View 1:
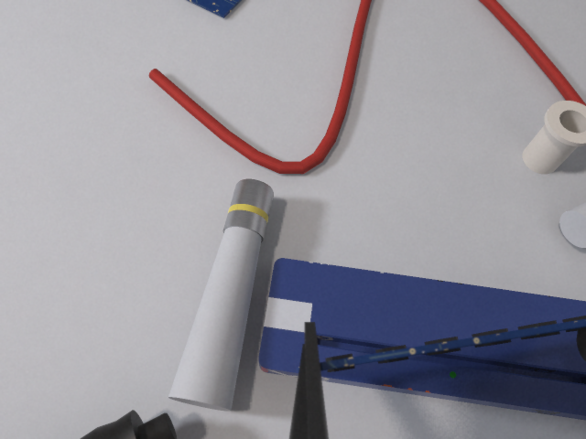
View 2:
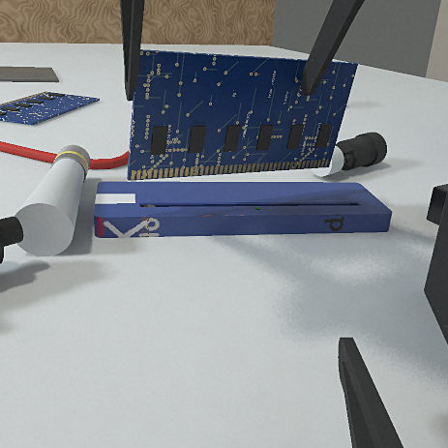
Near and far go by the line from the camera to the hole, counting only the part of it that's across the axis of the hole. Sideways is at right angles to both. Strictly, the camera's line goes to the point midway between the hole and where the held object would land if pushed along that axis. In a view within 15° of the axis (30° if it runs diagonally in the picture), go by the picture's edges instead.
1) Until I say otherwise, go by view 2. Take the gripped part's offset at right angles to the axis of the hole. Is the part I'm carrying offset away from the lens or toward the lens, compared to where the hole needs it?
It's offset toward the lens.
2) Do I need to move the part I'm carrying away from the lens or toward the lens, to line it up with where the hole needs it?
I need to move it away from the lens.
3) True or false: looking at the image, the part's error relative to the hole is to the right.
False
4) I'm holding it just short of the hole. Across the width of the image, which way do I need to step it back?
To the right.
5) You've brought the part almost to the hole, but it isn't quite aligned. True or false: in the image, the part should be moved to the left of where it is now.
False
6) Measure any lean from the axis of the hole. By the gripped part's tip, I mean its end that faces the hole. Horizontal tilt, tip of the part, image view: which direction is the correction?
Right
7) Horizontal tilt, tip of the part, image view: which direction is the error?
Left
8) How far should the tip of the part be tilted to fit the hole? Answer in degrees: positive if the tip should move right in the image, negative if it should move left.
+6°
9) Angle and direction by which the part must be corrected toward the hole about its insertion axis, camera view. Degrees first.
17° clockwise
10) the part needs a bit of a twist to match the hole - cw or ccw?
cw
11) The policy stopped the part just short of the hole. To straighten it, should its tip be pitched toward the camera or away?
Its tip should be pitched toward the camera.
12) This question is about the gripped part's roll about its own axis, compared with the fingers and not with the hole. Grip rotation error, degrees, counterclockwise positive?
+9°
